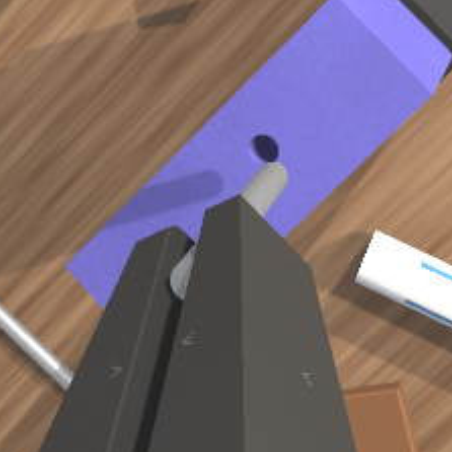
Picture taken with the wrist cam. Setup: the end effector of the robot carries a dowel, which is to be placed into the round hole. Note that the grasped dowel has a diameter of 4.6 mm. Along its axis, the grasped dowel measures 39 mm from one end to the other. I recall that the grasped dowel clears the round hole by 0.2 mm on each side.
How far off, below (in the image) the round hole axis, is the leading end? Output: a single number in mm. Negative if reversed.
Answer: +2
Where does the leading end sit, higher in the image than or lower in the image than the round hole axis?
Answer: Lower
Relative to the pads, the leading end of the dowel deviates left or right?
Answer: Left
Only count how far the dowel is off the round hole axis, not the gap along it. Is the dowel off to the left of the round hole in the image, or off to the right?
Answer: It's off to the right.
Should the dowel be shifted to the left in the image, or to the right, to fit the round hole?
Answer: It should be shifted to the left.
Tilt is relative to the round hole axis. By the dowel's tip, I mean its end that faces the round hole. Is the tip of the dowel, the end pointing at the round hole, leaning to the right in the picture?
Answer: No
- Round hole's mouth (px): (263, 150)
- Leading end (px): (273, 176)
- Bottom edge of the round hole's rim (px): (263, 165)
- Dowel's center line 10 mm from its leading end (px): (257, 197)
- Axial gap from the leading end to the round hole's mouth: 8 mm
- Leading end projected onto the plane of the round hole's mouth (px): (287, 161)
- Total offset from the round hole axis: 4 mm
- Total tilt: 3.6°
